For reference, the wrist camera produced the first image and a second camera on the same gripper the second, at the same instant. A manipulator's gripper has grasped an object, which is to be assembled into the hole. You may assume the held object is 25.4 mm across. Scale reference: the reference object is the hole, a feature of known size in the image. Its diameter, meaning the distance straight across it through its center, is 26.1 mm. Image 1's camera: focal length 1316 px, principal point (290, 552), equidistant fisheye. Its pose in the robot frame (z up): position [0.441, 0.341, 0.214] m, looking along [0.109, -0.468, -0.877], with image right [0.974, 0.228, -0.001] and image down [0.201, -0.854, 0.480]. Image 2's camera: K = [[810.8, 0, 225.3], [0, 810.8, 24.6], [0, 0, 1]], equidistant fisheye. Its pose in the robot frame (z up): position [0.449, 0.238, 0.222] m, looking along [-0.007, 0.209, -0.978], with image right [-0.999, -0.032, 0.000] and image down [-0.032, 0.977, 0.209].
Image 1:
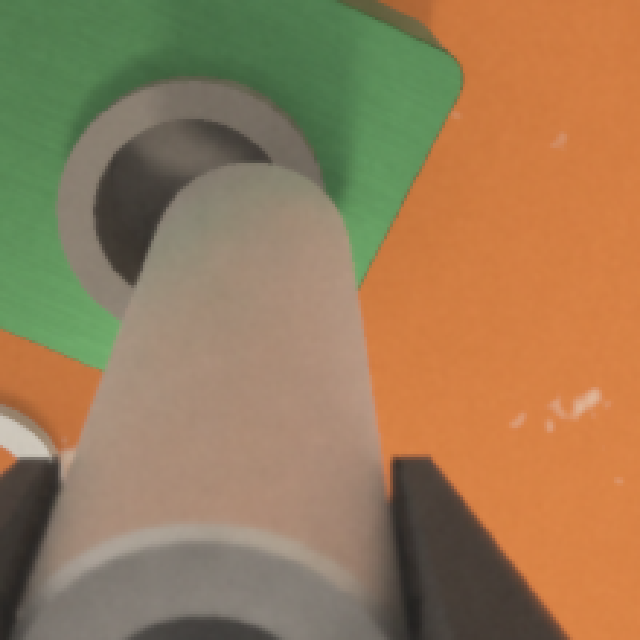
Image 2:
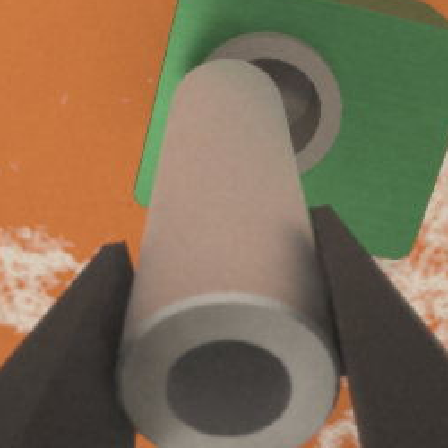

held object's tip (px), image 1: (252, 258)
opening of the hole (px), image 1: (190, 214)
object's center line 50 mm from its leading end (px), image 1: (236, 405)
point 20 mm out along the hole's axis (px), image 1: (178, 255)
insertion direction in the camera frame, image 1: [0.00, -0.48, 0.88]
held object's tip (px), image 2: (227, 113)
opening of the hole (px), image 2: (265, 112)
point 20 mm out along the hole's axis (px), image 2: (269, 142)
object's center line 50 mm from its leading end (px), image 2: (227, 208)
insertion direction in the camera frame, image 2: [0.00, -0.21, 0.98]
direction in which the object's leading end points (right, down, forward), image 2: [0.00, -0.21, 0.98]
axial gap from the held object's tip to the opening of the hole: 7.6 mm
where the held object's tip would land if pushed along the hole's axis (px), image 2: (227, 103)
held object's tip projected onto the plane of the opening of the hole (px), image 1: (253, 242)

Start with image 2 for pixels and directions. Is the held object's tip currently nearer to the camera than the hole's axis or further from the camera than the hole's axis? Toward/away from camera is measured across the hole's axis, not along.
nearer

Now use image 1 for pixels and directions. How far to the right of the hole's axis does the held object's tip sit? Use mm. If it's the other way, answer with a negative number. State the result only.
8.3

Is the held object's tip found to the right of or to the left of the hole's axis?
right
